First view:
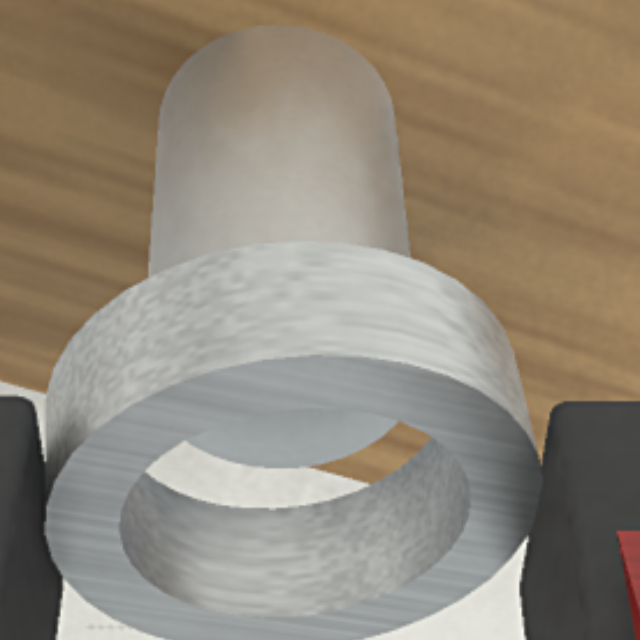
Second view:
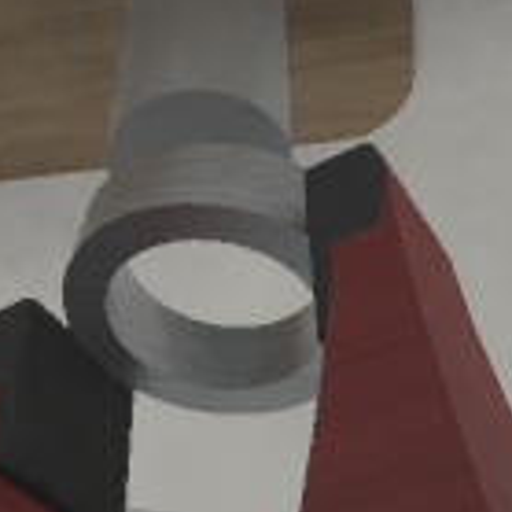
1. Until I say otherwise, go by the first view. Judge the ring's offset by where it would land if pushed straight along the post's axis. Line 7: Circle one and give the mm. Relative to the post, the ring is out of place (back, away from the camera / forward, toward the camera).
Forward, toward the camera, 4.8 mm

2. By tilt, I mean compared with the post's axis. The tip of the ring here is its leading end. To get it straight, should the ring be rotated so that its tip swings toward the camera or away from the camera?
Away from the camera

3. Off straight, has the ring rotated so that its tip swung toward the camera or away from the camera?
Toward the camera

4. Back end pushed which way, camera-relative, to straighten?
Toward the camera.

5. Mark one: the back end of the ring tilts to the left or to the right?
right
